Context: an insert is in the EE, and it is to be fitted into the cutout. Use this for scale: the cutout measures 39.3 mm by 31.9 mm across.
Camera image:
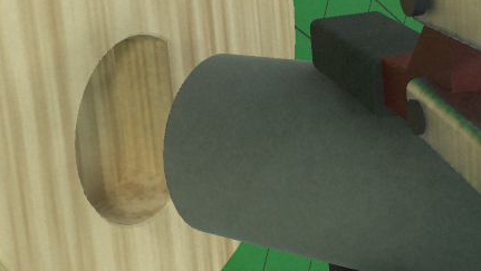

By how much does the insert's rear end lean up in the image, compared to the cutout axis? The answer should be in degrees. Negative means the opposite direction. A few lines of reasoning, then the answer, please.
Tip at [214, 141]
30 mm back along its center line: [362, 166]
If it were straight, that would be at [362, 166]
The difference has a component of 0.6 px up in the image
At about 5.87 px/mm, that's 0.6 / 5.87 = 0.1 mm
Its rear end leans asin(0.1 / 30) = 0° that way
=> 0

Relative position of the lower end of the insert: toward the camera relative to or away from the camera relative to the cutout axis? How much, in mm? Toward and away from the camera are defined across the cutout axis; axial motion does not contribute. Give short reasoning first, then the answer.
Tip at [214, 141], cutout at [141, 130]
Gap along the axis ≈ 16.7 mm
Pushed straight in, it lands at [145, 130]
Its miss has a component of 4.3 px away from the camera
Scale that way ≈ 3.0 px/mm
Offset = 4.3 / 3.0 = 1.4 mm
=> away, 1.4 mm
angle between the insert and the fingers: 44 degrees
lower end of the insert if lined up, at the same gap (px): [209, 141]
